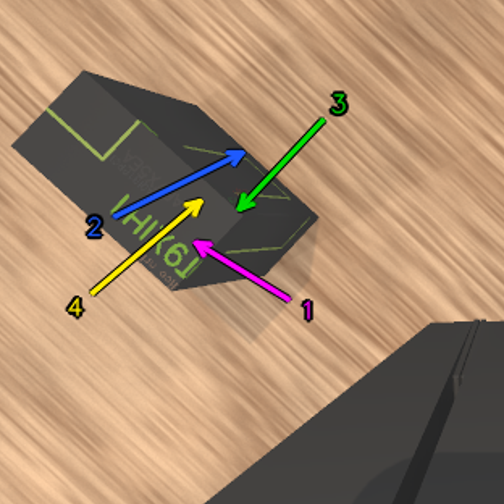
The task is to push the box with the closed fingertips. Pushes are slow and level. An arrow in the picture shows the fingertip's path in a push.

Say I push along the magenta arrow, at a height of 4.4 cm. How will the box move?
It slides, and turns clockwise by about 15° (seen from above).

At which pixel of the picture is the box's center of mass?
(185, 186)

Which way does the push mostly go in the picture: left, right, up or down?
left

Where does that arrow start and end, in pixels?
From (288, 299) to (196, 242)
